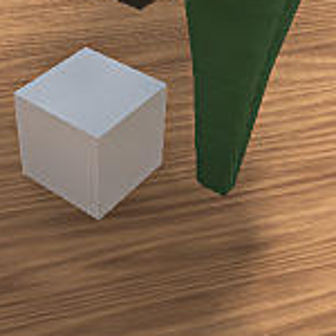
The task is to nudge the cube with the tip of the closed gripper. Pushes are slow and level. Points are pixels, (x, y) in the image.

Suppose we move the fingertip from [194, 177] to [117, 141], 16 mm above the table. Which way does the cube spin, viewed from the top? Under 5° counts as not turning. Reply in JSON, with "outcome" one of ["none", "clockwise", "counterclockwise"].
{"outcome": "none"}

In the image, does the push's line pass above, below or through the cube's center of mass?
Through it

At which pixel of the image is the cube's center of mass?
[92, 130]

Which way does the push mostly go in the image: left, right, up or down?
left
